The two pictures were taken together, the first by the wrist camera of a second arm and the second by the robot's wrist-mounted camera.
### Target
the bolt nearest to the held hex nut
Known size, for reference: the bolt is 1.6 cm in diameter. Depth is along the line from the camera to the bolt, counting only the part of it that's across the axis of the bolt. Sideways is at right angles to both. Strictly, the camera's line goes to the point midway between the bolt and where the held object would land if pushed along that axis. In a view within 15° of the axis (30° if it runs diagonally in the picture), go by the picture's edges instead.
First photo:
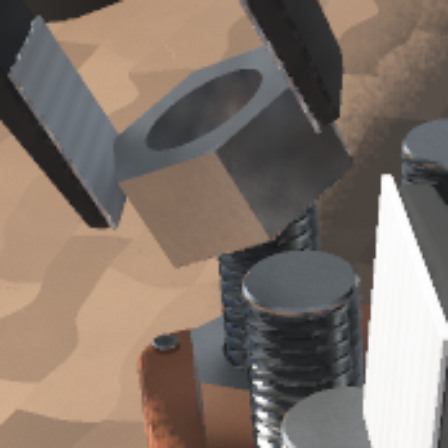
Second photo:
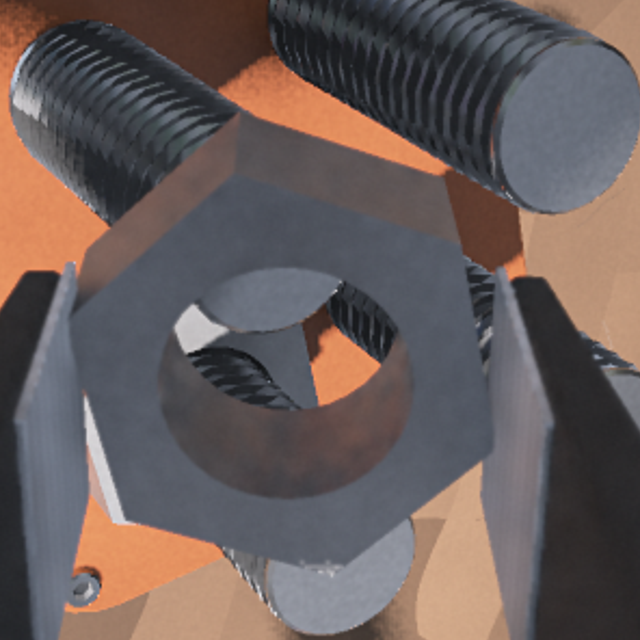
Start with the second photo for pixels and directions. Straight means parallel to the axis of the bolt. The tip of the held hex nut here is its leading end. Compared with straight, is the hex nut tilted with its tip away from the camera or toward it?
It's tilted with its tip away from the camera.
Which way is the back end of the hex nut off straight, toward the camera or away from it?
Toward the camera, by 20°.
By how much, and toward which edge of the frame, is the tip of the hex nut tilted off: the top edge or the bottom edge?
17° toward the top edge
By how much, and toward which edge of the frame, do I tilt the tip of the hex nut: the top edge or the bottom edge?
17° toward the bottom edge
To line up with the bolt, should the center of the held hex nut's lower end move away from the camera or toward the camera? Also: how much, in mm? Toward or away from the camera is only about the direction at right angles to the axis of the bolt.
Away, 4 mm
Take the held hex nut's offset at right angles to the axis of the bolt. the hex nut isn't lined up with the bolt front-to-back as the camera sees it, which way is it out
forward, toward the camera
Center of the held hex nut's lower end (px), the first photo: (257, 195)
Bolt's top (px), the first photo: (299, 278)
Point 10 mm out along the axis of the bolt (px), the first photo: (295, 212)
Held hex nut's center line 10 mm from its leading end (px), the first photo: (218, 132)
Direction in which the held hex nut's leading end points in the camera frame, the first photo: [0.50, 0.73, 0.47]
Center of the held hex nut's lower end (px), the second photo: (287, 307)
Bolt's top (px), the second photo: (274, 246)
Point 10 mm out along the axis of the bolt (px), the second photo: (331, 291)
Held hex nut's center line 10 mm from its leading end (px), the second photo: (286, 364)
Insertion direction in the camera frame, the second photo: [-0.48, -0.44, 0.76]
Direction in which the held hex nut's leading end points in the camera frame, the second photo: [-0.06, -0.48, 0.88]
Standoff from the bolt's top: 12 mm
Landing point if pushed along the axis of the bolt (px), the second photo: (219, 250)
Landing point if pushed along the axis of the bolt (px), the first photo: (263, 277)
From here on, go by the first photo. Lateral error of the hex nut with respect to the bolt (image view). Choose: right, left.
Left
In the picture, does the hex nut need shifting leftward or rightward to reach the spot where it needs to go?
It needs shifting rightward.
